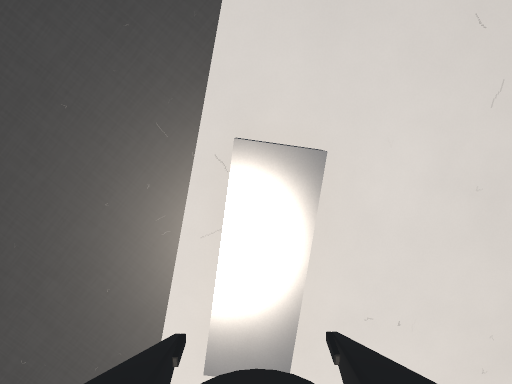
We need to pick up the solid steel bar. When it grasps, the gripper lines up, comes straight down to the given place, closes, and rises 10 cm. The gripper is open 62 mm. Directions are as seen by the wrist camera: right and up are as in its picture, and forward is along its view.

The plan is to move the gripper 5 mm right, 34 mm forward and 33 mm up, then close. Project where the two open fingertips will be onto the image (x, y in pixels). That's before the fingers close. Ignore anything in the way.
(207, 251) and (323, 250)

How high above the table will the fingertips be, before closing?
6 mm

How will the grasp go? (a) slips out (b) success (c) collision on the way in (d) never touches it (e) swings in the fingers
b

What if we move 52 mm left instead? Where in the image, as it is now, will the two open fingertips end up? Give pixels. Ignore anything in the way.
(69, 337) and (209, 335)

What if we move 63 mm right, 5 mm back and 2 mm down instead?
(329, 347) and (473, 345)

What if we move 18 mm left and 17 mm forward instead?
(156, 324) and (283, 322)
